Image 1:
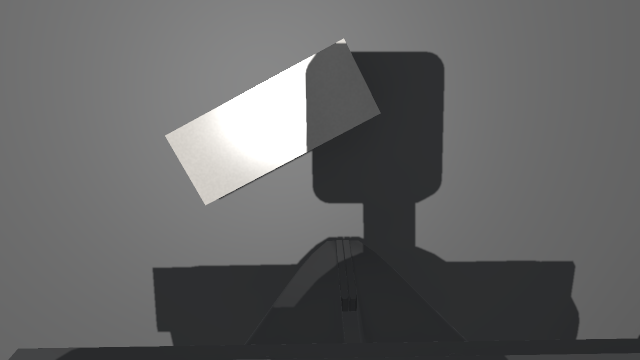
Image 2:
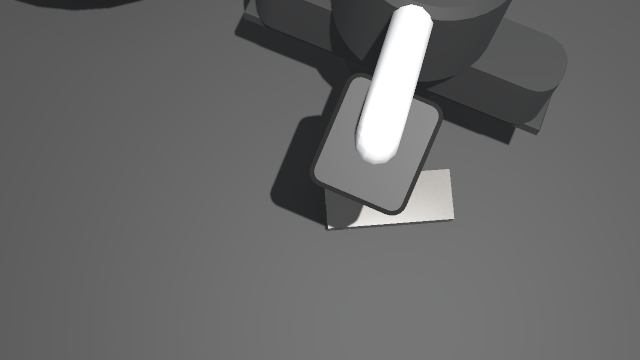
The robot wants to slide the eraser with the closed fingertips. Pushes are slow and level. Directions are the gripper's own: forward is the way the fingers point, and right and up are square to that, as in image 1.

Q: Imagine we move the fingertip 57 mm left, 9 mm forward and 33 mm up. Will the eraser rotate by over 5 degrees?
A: Yes.
